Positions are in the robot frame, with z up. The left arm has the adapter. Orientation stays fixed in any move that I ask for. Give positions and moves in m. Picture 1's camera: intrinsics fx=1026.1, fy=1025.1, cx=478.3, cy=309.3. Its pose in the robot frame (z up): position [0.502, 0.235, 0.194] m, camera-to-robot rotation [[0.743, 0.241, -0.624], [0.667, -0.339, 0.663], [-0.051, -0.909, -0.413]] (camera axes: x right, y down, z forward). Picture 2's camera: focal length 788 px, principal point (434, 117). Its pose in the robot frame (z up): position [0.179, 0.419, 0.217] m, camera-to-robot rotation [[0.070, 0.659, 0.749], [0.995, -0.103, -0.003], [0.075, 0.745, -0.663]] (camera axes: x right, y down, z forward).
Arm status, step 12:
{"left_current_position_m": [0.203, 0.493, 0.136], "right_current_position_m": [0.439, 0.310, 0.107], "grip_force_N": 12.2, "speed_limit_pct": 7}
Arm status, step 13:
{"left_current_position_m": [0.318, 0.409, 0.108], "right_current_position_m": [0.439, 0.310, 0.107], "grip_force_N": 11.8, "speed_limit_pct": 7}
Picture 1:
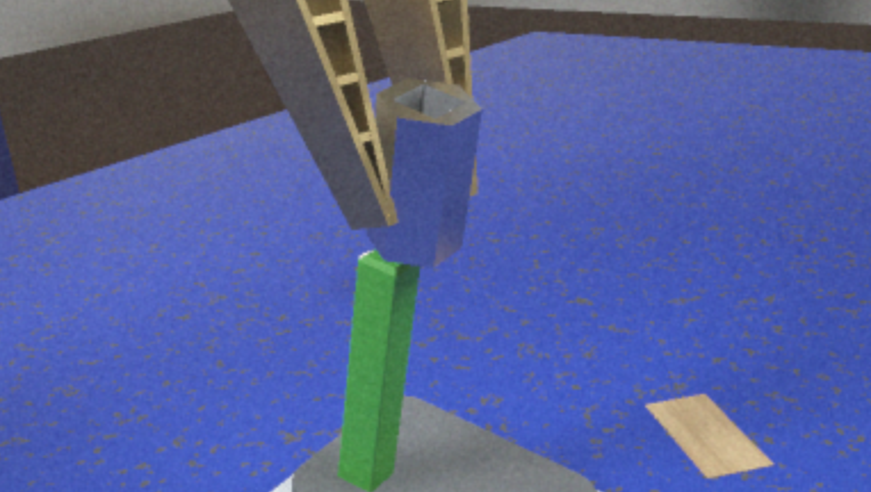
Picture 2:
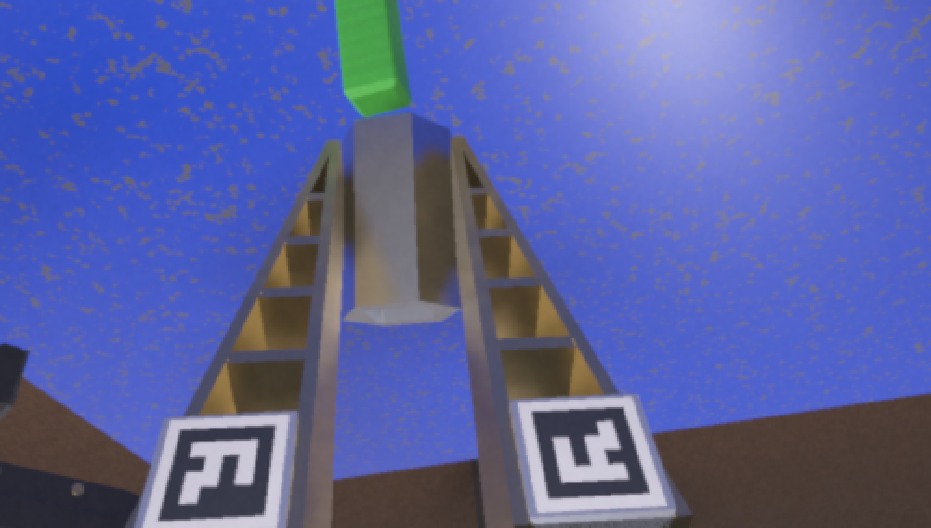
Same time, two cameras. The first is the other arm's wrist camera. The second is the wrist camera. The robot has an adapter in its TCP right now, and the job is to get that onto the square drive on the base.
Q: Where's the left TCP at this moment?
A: [0.318, 0.409, 0.108]
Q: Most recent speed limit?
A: 7%
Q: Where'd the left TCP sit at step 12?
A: [0.203, 0.493, 0.136]
